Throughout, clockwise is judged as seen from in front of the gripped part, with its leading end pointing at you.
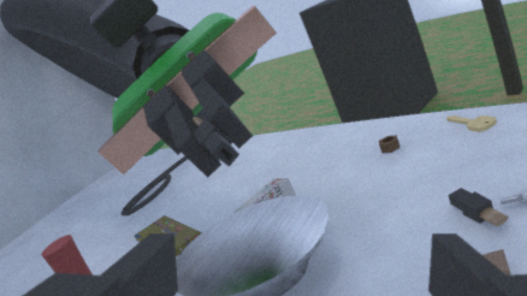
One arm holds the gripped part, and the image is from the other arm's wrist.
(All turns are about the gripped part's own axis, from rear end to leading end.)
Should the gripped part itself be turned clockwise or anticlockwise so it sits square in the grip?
clockwise
